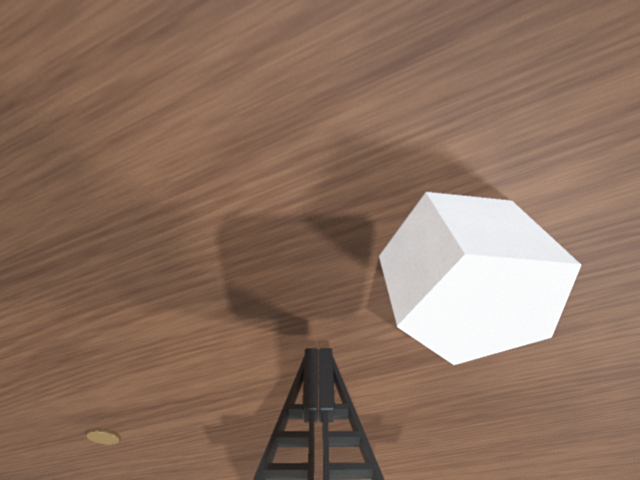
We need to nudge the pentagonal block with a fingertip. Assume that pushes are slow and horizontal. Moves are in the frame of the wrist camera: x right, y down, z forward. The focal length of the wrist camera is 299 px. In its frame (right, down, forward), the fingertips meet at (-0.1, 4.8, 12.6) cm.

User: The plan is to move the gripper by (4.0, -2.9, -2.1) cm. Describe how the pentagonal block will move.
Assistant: It slides, and turns counterclockwise by about 25° (seen from above).

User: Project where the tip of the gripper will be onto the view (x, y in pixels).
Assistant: (432, 294)

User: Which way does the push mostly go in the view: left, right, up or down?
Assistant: right

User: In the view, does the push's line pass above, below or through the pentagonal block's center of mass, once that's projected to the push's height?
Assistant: Below it

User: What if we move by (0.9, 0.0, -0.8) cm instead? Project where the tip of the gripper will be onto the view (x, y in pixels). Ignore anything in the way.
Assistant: (341, 363)

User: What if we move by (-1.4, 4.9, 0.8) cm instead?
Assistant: (286, 456)
